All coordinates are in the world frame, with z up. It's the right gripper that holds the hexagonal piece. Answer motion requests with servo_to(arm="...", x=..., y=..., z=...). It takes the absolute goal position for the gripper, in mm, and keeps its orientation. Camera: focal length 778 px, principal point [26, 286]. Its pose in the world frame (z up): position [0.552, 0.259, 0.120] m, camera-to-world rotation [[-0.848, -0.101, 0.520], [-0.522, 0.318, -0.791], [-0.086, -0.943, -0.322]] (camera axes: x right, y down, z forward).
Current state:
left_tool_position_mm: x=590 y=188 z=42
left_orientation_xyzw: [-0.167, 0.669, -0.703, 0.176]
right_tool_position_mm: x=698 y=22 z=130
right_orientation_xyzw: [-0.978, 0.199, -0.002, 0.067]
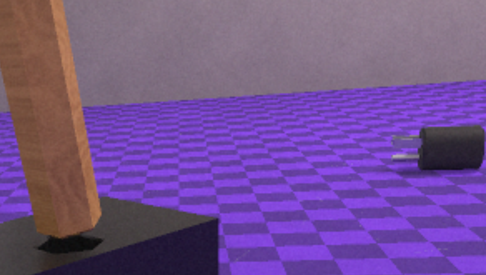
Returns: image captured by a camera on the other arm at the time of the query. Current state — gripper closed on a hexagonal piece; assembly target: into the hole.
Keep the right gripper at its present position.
servo_to(arm="right", x=698, y=22, z=130)
